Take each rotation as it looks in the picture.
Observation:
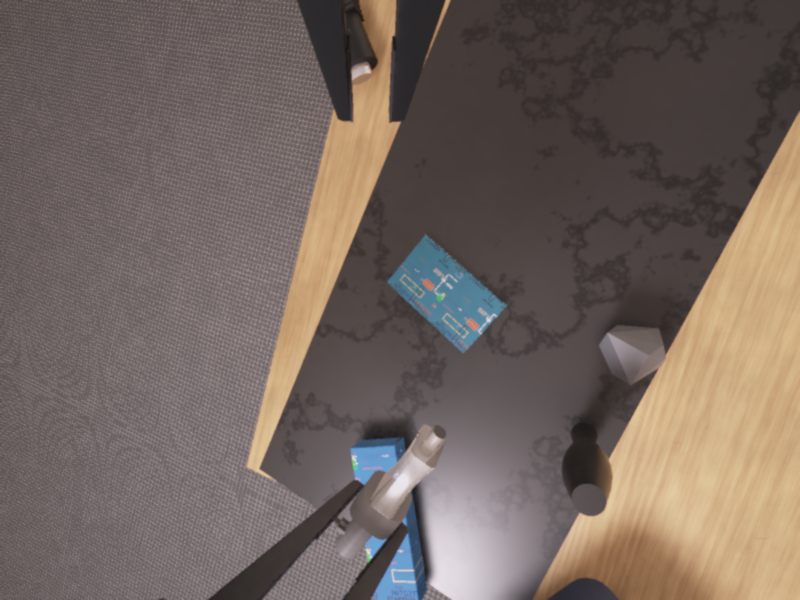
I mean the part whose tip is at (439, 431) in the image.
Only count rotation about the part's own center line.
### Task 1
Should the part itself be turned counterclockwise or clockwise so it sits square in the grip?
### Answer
Clockwise
